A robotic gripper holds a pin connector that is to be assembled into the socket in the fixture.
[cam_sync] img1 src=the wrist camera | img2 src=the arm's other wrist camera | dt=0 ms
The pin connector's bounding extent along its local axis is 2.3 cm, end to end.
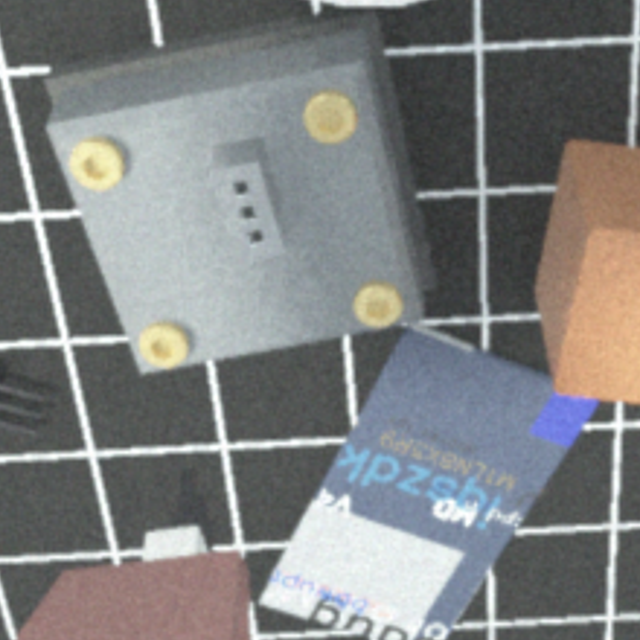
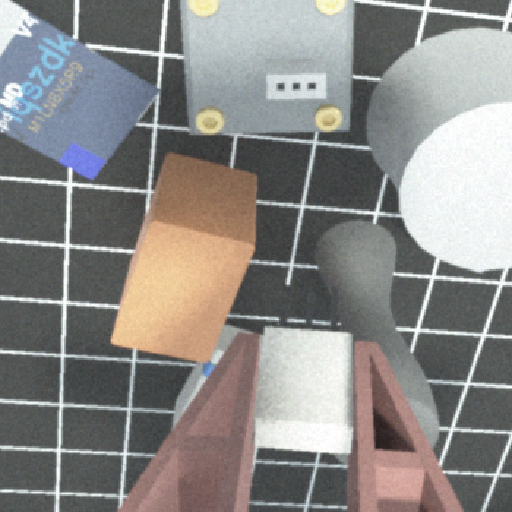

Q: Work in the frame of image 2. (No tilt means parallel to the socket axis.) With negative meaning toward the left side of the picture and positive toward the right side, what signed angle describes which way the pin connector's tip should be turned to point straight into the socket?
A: -6°
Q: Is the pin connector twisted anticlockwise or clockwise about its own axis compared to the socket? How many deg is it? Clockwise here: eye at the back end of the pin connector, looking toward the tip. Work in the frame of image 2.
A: Clockwise, 2 degrees
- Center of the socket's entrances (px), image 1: (247, 213)
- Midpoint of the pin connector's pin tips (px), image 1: (200, 498)
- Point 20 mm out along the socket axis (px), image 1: (235, 292)
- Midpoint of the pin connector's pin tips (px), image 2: (310, 288)
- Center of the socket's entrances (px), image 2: (296, 86)
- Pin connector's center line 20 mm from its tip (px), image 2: (303, 415)
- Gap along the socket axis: 58.5 mm
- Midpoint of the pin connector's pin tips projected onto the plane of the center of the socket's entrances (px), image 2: (296, 86)
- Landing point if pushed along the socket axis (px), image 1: (246, 214)
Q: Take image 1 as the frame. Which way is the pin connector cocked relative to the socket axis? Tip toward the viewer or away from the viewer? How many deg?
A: Toward, 6 degrees
